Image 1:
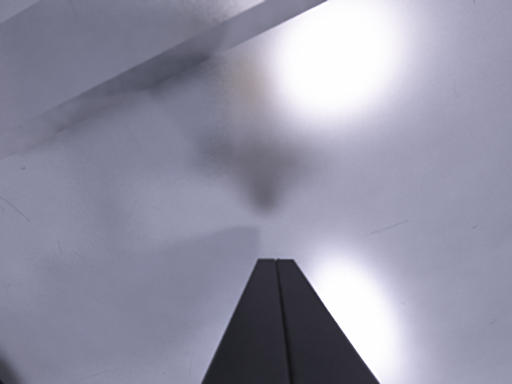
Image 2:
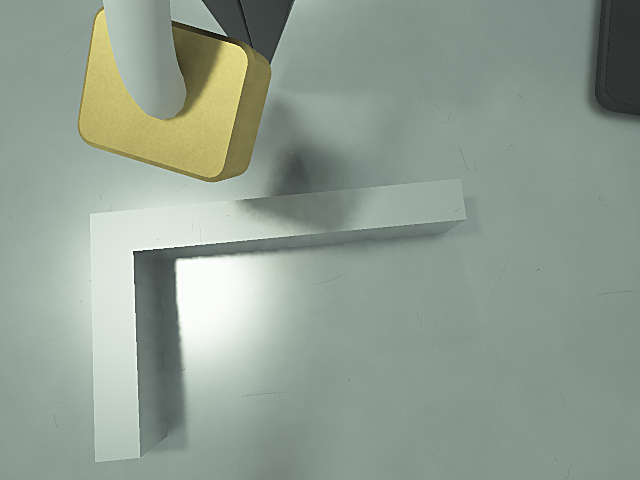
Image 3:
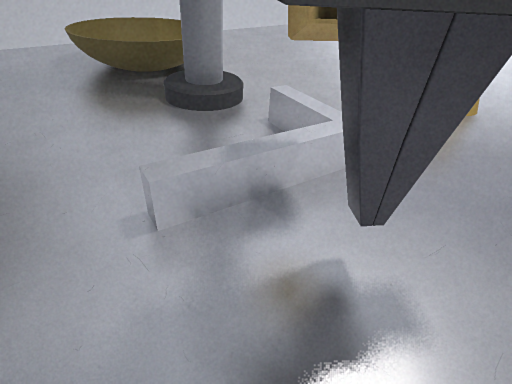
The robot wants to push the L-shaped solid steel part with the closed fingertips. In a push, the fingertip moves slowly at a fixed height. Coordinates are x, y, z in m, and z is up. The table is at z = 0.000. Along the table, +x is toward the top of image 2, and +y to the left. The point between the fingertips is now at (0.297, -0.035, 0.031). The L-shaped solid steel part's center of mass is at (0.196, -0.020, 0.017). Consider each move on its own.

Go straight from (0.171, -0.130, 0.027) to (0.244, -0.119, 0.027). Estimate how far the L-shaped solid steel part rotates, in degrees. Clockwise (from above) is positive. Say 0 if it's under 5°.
-16

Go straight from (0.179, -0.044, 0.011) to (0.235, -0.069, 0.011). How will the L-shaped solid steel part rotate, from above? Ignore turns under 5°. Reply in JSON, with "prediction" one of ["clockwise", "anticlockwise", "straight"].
{"prediction": "anticlockwise"}

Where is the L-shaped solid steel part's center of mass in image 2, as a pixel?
(231, 265)

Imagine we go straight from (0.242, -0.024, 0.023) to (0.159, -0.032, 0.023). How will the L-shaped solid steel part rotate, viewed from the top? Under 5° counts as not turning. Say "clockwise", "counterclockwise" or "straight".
clockwise

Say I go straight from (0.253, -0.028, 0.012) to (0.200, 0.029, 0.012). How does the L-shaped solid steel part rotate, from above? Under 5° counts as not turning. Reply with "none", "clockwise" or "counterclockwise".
counterclockwise

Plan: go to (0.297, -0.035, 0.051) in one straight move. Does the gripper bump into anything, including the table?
No

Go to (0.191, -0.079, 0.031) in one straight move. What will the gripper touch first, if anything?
The L-shaped solid steel part

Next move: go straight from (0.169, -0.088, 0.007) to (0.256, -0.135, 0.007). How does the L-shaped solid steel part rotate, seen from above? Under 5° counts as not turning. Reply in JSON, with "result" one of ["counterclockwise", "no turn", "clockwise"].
{"result": "counterclockwise"}

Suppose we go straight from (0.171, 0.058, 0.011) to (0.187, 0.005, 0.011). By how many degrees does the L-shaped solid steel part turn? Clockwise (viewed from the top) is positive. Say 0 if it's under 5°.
0

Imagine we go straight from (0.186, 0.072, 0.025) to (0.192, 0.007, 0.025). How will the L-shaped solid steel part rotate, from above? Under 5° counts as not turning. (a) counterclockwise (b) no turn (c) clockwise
b
